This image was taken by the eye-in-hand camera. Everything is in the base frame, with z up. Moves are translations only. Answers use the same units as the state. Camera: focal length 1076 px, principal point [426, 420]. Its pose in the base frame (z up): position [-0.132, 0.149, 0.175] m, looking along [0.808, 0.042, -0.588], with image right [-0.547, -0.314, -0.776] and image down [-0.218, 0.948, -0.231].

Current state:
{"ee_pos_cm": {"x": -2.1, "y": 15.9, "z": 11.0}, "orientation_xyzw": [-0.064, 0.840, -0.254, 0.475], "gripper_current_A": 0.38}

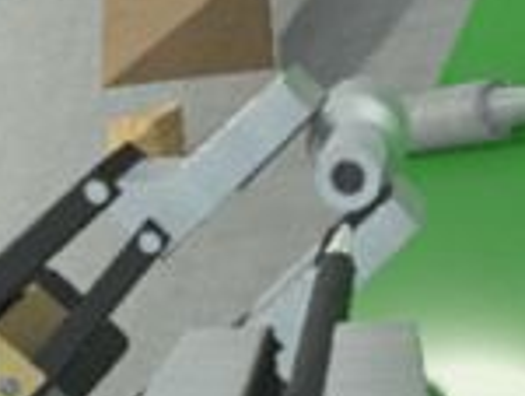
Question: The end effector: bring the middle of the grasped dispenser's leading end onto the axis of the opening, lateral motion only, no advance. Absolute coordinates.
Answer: {"x": -2.2, "y": 15.3, "z": 11.3}
